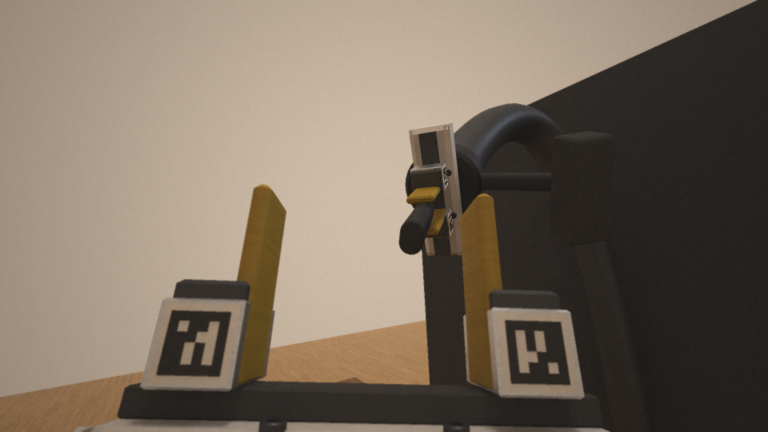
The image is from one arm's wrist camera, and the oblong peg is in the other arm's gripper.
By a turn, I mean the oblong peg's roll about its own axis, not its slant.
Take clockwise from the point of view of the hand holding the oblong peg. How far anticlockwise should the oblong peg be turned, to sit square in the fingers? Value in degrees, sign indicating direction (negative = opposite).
-14
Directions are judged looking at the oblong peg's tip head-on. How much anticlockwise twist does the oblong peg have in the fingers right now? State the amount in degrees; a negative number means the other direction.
-14
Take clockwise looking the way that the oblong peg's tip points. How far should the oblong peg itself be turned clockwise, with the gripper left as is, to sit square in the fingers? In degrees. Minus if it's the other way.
+14
